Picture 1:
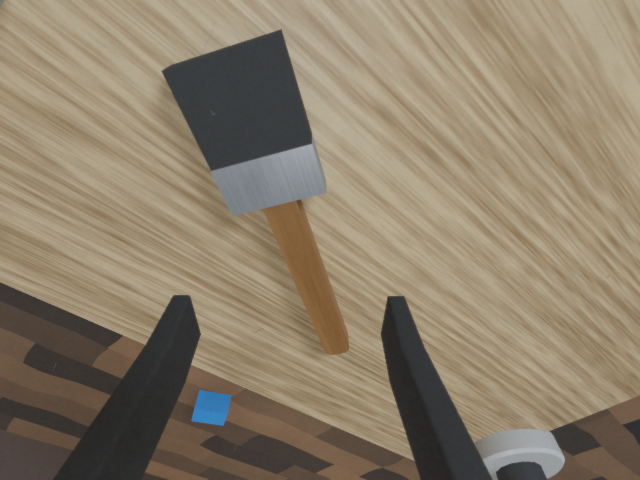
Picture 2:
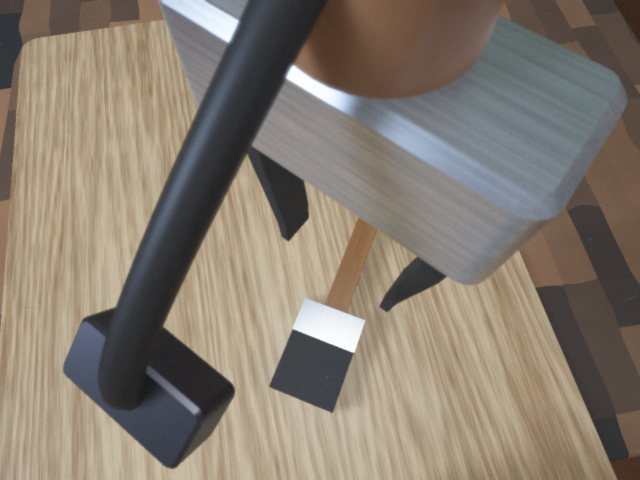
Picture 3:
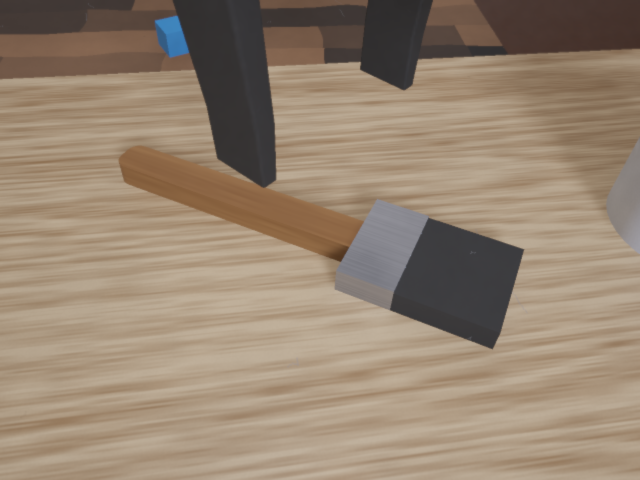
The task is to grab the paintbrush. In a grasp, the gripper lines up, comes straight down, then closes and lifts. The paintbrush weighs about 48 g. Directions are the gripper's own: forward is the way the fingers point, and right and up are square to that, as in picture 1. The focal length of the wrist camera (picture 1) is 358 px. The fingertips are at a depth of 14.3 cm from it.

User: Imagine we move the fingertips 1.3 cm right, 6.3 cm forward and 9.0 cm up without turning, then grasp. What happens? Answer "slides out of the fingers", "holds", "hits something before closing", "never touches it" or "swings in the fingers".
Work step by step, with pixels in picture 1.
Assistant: Open fingertips: [230, 36] and [420, 39]
Their height above the table: 0.8 cm
Way in: a finger hits the paintbrush at [215, 69].
Answer: hits something before closing

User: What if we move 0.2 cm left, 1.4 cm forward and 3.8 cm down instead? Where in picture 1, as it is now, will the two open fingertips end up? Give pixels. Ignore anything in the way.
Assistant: [214, 347] and [366, 348]

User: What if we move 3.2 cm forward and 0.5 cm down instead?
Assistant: [215, 271] and [372, 272]
